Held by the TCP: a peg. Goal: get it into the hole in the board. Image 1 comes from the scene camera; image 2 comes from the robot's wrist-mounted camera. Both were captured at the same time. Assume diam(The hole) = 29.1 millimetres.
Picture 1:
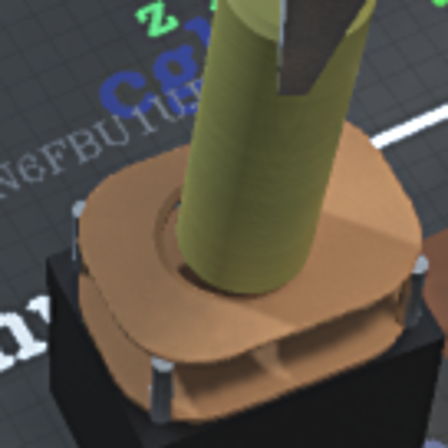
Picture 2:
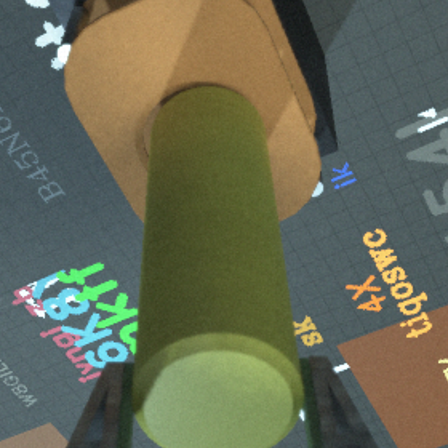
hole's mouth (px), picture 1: (231, 235)
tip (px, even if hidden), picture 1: (243, 238)
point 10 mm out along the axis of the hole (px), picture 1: (233, 210)
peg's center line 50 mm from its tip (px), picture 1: (270, 115)
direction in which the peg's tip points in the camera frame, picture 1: [0.01, 0.50, 0.86]
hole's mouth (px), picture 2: (200, 141)
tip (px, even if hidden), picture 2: (208, 137)
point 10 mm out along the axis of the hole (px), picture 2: (198, 162)
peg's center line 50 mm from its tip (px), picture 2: (212, 246)
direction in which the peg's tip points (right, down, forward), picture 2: [-0.02, -0.61, 0.80]
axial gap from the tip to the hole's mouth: 2.1 mm
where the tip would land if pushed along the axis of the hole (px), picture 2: (208, 133)
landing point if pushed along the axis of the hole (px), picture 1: (243, 243)
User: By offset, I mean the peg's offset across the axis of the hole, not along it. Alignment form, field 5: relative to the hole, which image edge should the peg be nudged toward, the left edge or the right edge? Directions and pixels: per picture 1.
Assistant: Left edge
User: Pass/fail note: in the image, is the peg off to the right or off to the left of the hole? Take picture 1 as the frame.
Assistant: Off to the right
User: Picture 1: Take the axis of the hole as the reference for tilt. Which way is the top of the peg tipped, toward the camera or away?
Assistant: toward
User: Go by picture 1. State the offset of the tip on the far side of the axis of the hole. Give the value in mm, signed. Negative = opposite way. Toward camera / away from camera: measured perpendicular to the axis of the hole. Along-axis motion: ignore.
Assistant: -1.8
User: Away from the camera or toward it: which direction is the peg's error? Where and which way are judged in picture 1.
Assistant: Toward the camera.
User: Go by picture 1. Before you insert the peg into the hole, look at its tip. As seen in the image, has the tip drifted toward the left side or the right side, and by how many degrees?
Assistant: The left side, 4 degrees
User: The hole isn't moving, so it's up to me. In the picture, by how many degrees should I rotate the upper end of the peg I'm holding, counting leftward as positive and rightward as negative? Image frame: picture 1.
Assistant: 4°
